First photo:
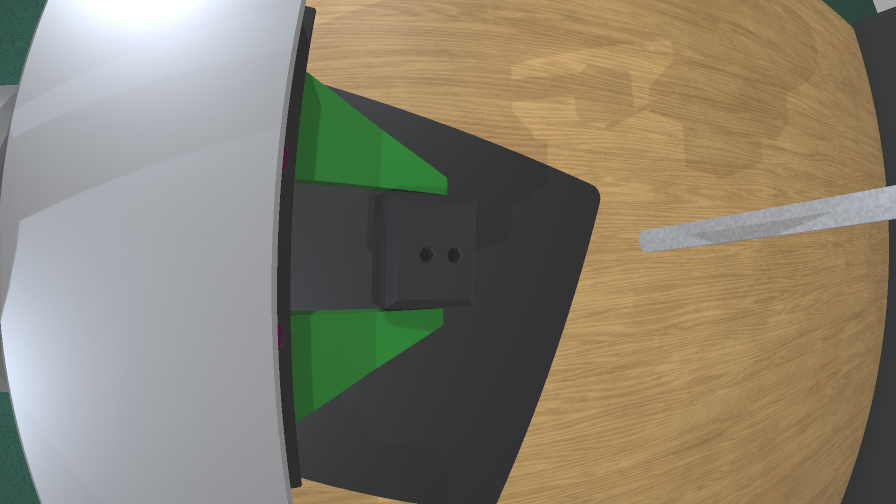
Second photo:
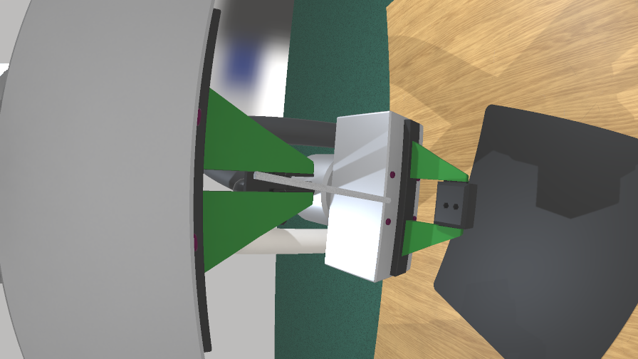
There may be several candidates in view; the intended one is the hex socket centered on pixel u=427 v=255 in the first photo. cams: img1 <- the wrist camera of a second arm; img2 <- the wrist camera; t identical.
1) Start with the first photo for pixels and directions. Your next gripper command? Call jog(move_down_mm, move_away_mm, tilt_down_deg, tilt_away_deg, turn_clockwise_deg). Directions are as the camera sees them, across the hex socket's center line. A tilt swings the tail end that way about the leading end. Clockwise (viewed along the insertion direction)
jog(2.9, -3.1, 6, 0, 3)
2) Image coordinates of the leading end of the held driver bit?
(644,241)
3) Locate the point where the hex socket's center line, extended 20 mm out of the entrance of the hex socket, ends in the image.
(464,256)
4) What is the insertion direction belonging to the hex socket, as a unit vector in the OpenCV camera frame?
[-0.43, -0.01, 0.90]
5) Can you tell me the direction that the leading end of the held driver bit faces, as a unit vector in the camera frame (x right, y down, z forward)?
[-0.43, 0.09, 0.90]
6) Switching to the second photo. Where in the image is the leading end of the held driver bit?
(389,200)
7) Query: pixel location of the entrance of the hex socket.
(445,205)
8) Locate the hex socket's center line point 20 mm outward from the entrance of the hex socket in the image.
(430,205)
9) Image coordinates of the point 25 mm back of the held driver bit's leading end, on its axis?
(352,193)
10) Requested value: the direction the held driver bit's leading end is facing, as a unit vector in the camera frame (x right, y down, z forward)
[0.81, 0.17, 0.56]
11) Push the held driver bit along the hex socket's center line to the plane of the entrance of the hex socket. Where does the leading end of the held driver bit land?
(450,201)
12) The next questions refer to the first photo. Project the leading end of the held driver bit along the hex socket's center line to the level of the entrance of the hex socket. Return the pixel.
(438,244)
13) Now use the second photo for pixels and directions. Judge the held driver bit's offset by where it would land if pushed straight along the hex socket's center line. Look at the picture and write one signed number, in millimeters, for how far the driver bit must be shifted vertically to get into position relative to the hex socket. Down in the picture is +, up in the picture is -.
+2.6 mm
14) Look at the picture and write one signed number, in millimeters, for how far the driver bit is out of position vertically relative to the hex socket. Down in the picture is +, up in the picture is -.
-2.6 mm
